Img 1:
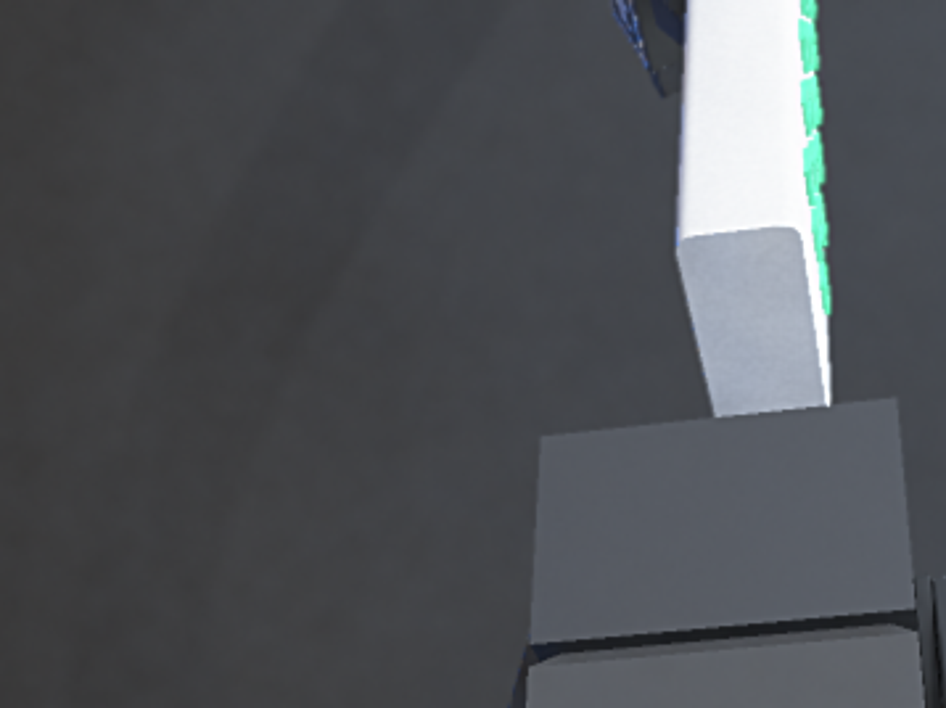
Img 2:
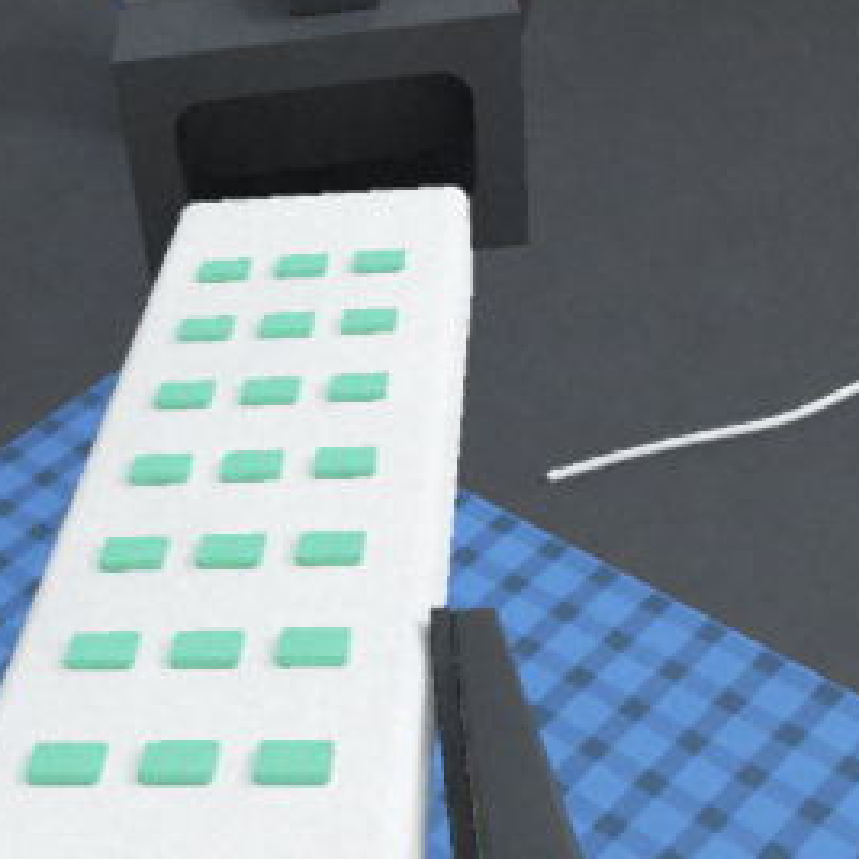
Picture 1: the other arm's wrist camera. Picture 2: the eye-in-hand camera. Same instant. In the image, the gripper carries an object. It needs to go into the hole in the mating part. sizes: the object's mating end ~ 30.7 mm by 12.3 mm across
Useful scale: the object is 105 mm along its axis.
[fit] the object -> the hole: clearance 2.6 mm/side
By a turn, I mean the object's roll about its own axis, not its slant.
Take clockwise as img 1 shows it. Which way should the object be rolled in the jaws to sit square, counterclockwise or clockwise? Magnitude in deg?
0 degrees
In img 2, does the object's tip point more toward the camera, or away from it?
away
